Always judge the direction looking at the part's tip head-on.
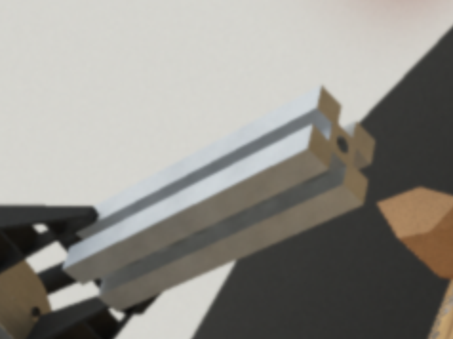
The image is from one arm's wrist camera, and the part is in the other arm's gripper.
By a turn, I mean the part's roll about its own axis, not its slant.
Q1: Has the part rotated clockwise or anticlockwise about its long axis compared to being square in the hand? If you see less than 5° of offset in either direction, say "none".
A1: Anticlockwise
